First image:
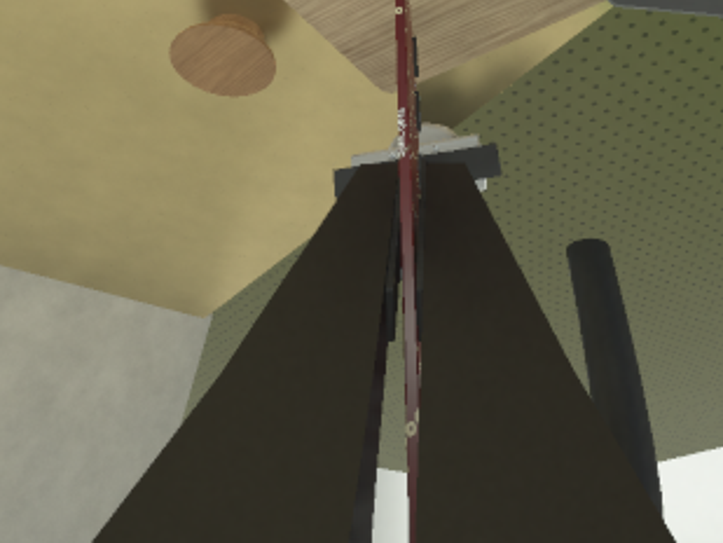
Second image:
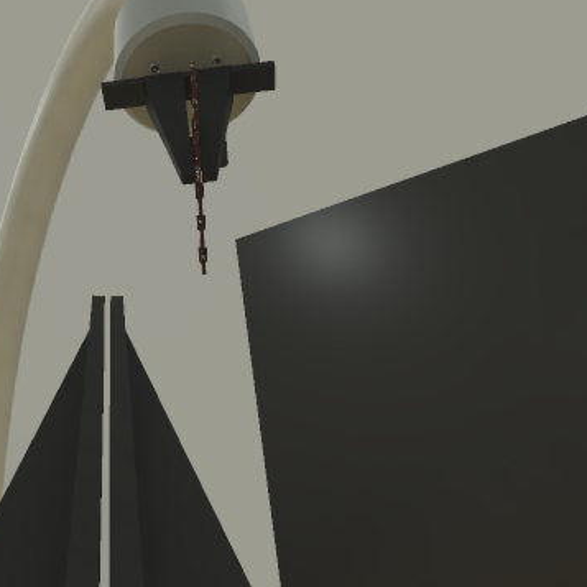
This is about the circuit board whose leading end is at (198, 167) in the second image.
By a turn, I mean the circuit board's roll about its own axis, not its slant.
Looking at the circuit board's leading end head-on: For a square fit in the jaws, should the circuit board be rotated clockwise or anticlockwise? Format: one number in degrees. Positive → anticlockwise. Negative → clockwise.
3

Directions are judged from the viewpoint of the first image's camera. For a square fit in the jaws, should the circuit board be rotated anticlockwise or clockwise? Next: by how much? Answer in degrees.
3° clockwise

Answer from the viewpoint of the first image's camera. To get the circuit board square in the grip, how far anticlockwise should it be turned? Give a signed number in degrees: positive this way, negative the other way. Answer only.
-3
